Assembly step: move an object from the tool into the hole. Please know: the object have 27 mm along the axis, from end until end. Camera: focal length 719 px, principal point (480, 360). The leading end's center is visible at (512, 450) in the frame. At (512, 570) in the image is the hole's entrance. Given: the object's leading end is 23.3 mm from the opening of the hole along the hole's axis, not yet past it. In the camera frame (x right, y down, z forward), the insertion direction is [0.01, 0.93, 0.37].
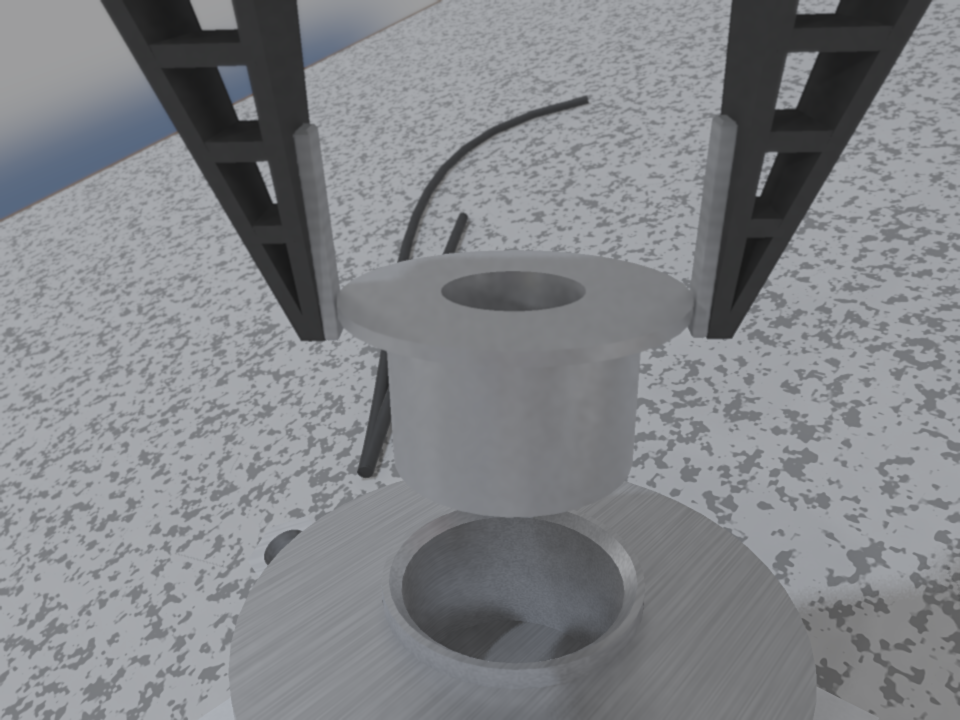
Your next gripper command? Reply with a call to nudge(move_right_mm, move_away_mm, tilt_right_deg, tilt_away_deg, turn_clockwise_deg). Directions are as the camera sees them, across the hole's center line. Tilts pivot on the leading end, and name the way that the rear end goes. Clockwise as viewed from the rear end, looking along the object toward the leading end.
nudge(0.1, 0.0, 0, 0, 0)
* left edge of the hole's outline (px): (402, 568)
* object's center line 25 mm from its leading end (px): (513, 299)
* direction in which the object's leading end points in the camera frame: [0.01, 0.93, 0.37]
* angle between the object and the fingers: 9°
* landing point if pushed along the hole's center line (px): (512, 570)
